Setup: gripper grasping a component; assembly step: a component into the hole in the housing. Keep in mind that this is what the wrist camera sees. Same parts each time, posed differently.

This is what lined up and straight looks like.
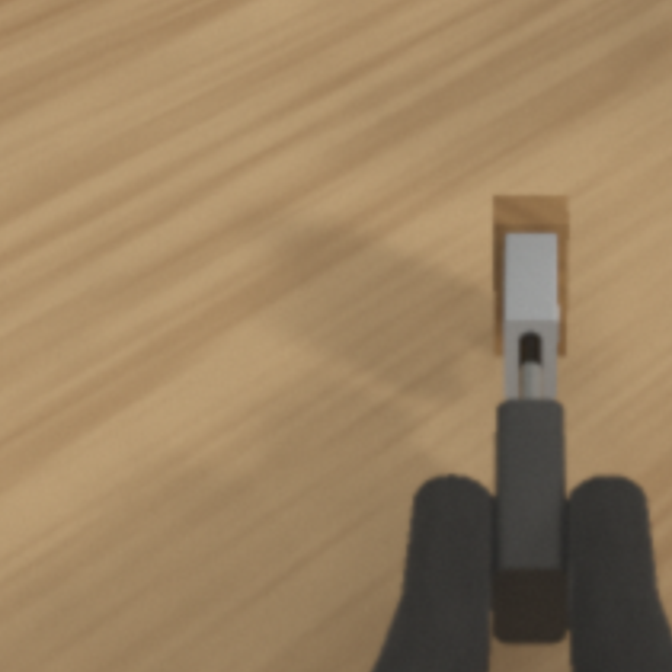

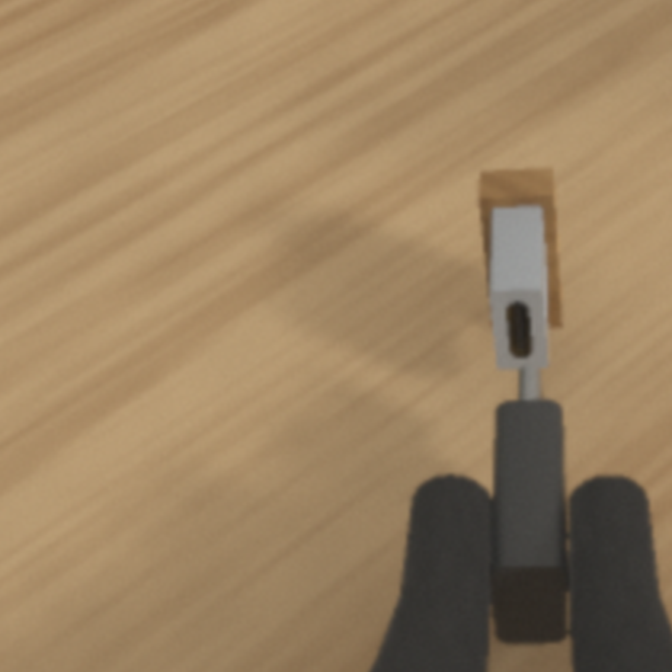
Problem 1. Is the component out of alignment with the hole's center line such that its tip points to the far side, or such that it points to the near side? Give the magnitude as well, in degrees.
1 degree to the far side

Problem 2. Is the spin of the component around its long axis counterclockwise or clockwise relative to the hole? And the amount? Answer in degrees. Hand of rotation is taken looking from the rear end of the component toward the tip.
1 degree clockwise
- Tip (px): [530, 391]

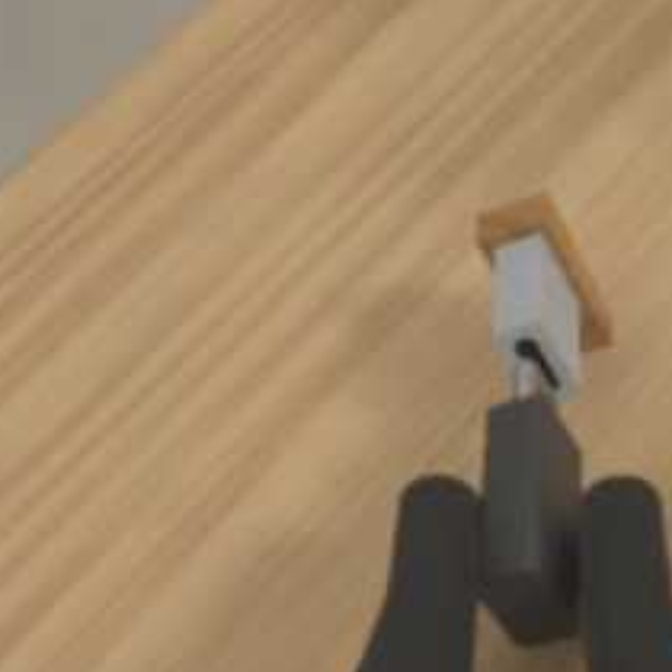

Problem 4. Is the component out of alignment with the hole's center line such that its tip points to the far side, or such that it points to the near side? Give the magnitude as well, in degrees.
3 degrees to the near side

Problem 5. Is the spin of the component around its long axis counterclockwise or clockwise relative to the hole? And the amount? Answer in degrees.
1 degree counterclockwise
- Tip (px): [537, 384]
